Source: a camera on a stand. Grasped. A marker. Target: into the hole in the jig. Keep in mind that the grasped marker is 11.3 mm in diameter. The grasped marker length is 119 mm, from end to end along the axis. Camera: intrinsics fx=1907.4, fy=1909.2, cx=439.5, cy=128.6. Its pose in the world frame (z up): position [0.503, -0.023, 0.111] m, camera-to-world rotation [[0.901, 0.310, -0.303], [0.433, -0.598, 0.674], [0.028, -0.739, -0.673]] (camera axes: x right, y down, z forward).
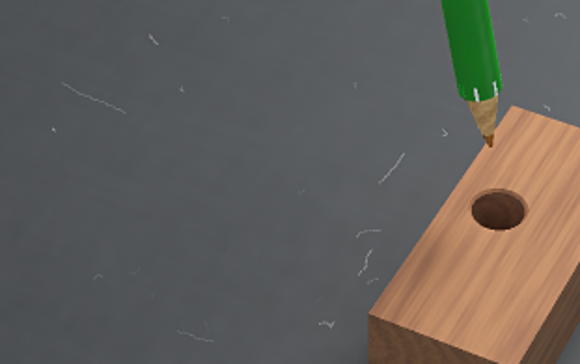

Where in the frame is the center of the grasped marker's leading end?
(490, 146)

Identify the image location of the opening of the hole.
(498, 209)

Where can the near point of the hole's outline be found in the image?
(497, 228)

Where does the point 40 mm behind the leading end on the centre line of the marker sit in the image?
(468, 21)

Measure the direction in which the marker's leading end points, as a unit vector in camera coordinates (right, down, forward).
[0.16, 0.77, 0.61]

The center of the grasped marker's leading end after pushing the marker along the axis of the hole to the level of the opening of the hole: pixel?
(487, 200)

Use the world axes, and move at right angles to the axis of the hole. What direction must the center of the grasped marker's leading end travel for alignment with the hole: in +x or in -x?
+x

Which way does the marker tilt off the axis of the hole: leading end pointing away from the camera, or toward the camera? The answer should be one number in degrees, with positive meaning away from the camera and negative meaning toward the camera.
-3

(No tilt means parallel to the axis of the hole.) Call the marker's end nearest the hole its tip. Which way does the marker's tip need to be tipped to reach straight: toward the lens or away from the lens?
Away from the lens, by 3°.

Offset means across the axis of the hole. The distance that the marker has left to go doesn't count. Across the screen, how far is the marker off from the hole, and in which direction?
3.1 mm to the left

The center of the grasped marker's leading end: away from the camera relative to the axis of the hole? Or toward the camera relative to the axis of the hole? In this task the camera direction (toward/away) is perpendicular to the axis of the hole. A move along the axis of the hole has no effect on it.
Away

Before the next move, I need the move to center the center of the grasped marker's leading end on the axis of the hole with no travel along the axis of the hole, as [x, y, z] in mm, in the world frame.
[4.0, -1.7, 0.0]

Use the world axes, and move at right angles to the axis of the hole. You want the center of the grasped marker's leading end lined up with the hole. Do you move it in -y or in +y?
-y

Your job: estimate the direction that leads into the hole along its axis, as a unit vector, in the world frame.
[0.00, 0.00, -1.00]

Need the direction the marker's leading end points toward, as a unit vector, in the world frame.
[0.19, 0.02, -0.98]

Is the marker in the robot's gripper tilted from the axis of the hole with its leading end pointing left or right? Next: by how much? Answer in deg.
Right, 11 deg

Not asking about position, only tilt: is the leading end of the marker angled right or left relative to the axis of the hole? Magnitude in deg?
Right, 11 deg
